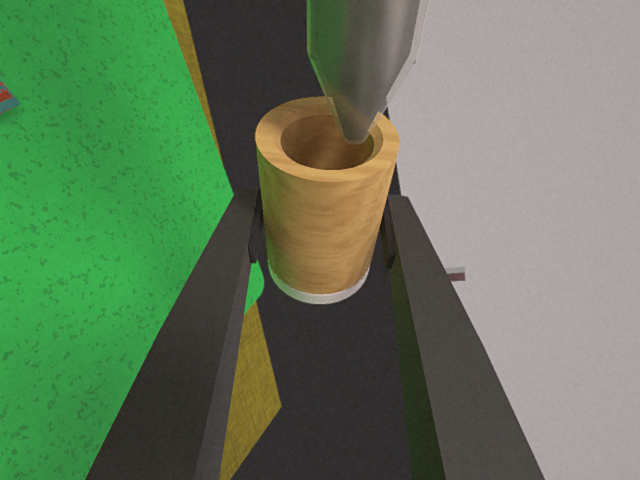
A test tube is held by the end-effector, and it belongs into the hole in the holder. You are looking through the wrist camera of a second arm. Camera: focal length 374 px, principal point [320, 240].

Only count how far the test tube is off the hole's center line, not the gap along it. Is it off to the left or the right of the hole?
right
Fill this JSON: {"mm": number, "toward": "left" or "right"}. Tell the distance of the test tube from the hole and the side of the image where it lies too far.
{"mm": 6.7, "toward": "right"}
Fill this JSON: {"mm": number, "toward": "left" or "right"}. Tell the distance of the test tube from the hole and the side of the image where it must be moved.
{"mm": 6.7, "toward": "left"}
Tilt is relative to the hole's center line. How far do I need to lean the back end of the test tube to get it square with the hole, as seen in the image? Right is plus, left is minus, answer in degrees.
2°
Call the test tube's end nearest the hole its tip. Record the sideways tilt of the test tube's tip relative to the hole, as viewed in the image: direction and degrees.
Right, 2°
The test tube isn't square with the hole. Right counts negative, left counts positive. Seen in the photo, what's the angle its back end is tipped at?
2°
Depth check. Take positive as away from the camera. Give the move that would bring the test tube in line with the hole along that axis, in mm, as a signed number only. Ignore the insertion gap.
+1.7
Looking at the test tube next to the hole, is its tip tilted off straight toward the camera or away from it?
Its tip is tilted off toward the camera.
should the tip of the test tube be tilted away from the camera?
yes
